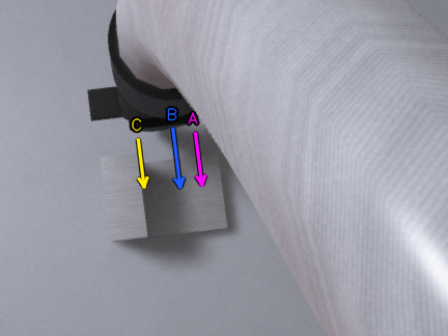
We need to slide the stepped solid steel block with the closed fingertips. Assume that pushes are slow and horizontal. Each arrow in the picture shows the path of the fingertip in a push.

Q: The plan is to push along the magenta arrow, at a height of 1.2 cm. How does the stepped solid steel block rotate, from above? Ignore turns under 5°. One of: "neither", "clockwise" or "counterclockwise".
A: clockwise
